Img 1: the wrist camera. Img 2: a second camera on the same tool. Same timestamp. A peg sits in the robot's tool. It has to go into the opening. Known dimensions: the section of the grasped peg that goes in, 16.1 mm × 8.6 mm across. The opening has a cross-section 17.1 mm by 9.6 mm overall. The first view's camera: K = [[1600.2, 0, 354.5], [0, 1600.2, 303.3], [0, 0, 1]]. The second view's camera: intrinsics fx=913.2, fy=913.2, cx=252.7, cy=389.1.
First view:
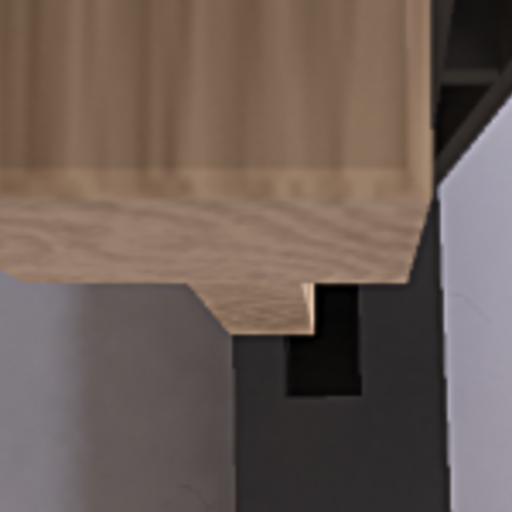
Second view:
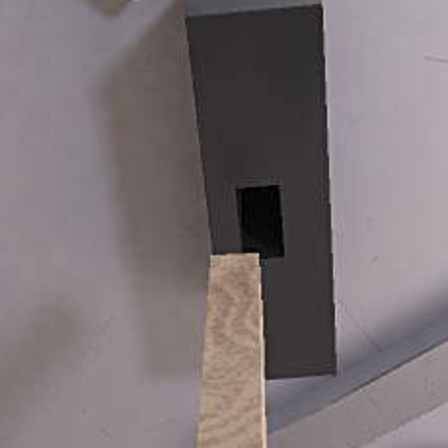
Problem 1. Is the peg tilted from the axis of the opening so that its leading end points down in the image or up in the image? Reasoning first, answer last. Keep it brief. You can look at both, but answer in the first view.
Leading end at (273, 258)
50 mm back along its center line: (240, 164)
If it were straight, that would be at (249, 129)
The difference has a component of 34.4 px down in the image
At about 13.35 px/mm, that's 34.4 / 13.35 = 2.6 mm
Its tail end leans asin(2.6 / 50) = 3° that way, so its leading end points up in the image
Answer: Up
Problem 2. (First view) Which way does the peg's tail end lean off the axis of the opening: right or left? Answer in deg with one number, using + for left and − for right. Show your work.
Leading end at (273, 258)
50 mm back along its center line: (240, 164)
If it were straight, that would be at (249, 129)
The difference has a component of 8.3 px left
At about 13.75 px/mm, that's 8.3 / 13.75 = 0.6 mm
Its tail end leans asin(0.6 / 50) = 1° that way, so its leading end points right
Answer: 1
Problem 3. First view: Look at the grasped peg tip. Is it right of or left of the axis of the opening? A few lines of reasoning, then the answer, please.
Leading end at (273, 258), opening at (321, 329)
Gap along the axis ≈ 36.5 mm
Pushed straight in, it lands at (283, 312)
Its miss has a component of 38.5 px left
Scale that way ≈ 7.93 px/mm
Offset = 38.5 / 7.93 = 4.9 mm
Answer: Left
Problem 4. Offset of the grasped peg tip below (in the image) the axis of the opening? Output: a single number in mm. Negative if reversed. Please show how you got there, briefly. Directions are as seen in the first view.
Leading end at (273, 258), opening at (321, 329)
Gap along the axis ≈ 36.5 mm
Pushed straight in, it lands at (283, 312)
Its miss has a component of 17.1 px up in the image
Scale that way ≈ 7.84 px/mm
Offset = 17.1 / 7.84 = 2.2 mm
Answer: -2.2
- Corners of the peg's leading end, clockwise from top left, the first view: (238, 187), (308, 187), (308, 329), (237, 329)
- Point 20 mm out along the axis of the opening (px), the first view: (320, 304)
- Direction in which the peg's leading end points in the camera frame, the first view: [0.00, 0.11, 0.99]
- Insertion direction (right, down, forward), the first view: [-0.02, 0.16, 0.99]
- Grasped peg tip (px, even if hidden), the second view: (237, 291)
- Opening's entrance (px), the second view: (260, 223)
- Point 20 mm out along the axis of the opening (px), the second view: (262, 262)
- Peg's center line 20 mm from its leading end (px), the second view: (236, 351)
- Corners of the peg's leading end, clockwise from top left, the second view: (214, 256), (255, 254), (259, 324), (220, 326)
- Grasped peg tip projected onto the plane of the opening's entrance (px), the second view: (237, 215)
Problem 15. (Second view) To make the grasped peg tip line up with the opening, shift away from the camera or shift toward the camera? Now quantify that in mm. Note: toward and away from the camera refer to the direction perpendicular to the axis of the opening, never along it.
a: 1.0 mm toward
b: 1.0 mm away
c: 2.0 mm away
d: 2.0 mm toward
c
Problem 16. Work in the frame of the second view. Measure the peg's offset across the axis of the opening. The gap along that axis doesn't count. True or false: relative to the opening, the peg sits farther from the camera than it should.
False
